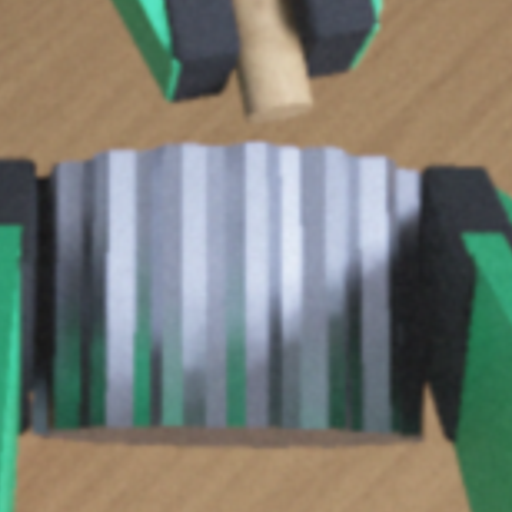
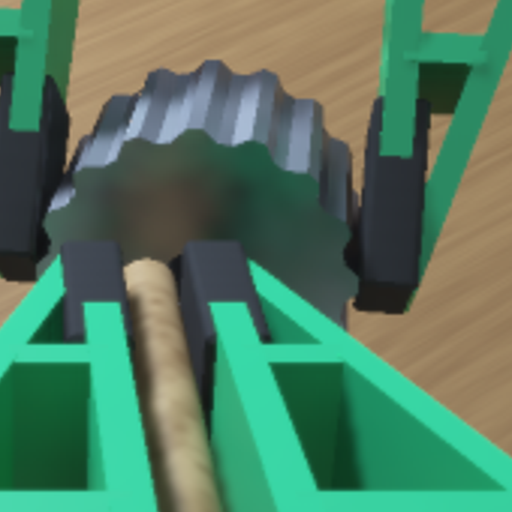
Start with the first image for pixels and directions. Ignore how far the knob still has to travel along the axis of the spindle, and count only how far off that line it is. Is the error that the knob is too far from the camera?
Yes
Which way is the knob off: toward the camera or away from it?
Away from the camera, 0.9 mm.
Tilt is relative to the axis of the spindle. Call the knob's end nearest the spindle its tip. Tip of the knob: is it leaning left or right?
Right.
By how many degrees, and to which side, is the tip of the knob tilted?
11° to the right
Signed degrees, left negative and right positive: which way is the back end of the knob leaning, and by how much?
-11°
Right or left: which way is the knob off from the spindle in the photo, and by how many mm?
Left, 5.6 mm
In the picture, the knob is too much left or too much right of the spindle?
Too much left
